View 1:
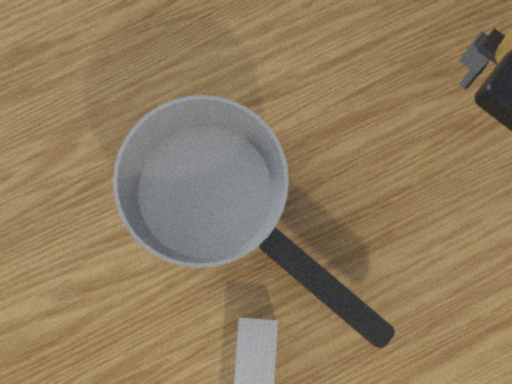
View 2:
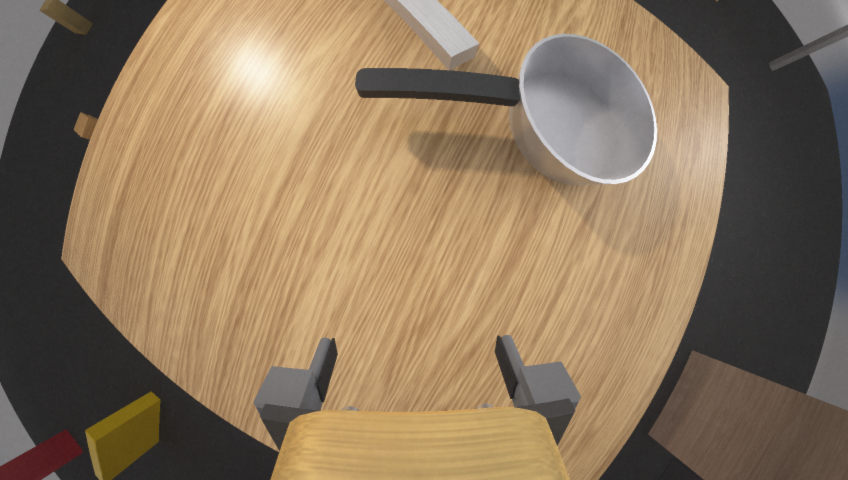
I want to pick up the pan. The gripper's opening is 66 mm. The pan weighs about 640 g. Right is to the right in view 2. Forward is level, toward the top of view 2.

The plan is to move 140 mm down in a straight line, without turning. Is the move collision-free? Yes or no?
Yes
